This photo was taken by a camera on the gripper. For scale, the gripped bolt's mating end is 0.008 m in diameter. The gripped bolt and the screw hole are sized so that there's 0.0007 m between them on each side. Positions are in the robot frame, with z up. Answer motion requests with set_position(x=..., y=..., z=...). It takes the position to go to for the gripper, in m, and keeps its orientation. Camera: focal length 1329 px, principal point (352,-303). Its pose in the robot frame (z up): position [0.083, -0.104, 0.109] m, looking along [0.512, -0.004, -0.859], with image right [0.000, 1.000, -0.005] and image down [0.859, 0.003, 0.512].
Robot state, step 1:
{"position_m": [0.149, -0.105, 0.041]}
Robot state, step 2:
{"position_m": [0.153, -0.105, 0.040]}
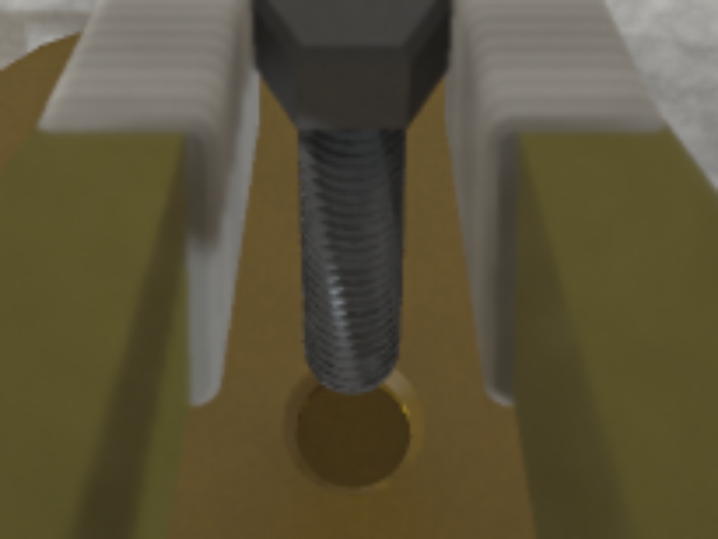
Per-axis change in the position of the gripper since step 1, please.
[0.004, 0.000, -0.001]

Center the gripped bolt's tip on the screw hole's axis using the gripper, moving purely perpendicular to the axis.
set_position(x=0.153, y=-0.105, z=0.043)
